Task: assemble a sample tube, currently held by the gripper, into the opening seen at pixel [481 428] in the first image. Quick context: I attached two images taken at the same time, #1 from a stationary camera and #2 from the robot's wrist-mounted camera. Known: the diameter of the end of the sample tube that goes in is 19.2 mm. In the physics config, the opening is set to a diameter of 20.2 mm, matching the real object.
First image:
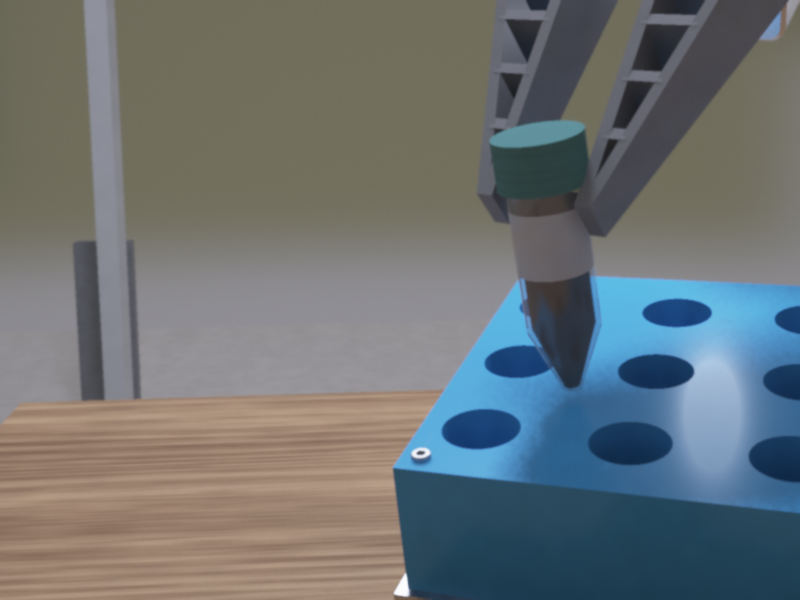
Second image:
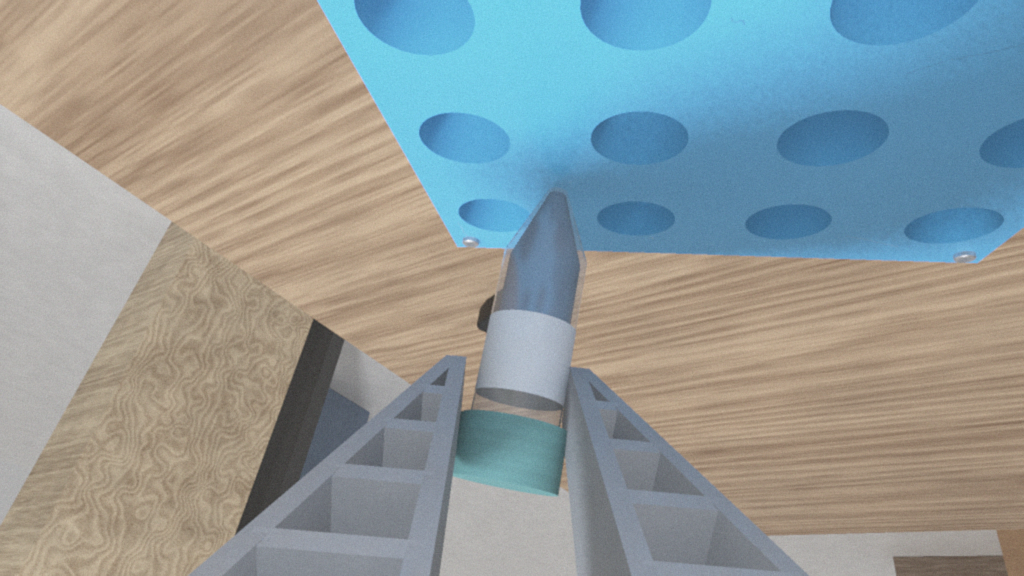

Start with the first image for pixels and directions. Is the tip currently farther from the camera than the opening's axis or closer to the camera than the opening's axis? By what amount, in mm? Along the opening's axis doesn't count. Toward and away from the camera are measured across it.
13.2 mm farther
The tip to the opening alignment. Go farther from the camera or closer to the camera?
closer
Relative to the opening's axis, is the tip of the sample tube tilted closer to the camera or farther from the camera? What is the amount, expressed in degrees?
2° closer
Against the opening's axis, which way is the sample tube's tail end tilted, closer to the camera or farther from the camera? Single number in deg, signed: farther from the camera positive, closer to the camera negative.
2
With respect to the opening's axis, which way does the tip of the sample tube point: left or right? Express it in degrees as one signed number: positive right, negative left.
4
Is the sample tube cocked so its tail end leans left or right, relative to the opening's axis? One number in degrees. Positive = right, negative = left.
-4
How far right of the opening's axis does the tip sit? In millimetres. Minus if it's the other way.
24.1
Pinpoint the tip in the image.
(572, 387)
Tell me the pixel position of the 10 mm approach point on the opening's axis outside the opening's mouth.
(477, 393)
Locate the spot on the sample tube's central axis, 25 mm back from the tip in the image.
(560, 299)
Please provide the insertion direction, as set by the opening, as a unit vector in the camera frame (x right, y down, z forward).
[0.10, 0.91, 0.40]
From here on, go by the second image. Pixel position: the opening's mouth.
(495, 216)
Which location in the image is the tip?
(558, 192)
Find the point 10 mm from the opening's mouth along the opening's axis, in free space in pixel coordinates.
(491, 249)
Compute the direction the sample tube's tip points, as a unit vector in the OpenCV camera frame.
[0.19, -0.92, 0.34]
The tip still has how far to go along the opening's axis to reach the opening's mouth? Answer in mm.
3.0 mm
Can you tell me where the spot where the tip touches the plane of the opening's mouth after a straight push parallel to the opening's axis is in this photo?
(559, 181)
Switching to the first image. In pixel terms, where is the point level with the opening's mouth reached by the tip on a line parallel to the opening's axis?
(573, 397)
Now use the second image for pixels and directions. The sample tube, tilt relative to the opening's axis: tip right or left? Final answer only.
right
